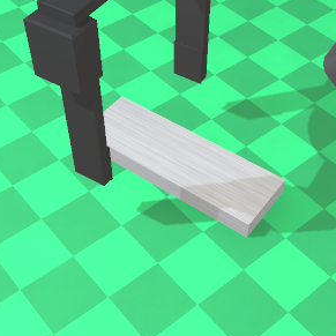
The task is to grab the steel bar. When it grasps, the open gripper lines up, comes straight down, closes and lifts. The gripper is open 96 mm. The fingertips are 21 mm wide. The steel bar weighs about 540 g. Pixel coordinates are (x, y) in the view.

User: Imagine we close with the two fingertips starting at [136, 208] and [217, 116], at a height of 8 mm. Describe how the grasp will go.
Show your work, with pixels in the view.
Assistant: Way in: clear.
The fingers overlap it by 4 mm from their tips.
Width at the pads: 43 mm
Once gripped, the pads press on it head-on.
Weight: about 540 g
Center of mass: [179, 161], 0 mm horizontally from the middle of where it's gripped
The pads can hold that.
Answer: It's held firmly, and lifts cleanly.
